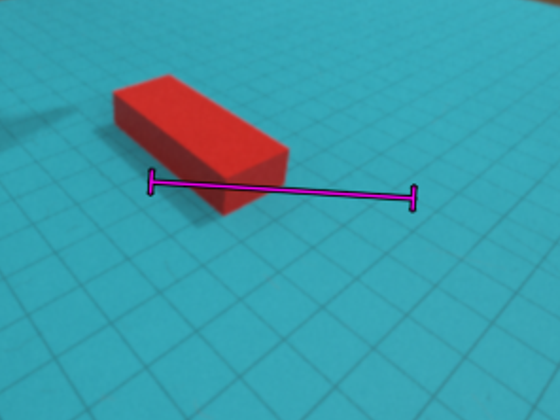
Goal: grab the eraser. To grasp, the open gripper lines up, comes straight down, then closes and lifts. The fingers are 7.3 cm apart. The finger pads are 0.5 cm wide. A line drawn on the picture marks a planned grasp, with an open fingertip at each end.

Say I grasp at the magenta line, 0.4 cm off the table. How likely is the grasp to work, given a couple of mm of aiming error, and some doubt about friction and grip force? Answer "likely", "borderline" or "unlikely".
unlikely
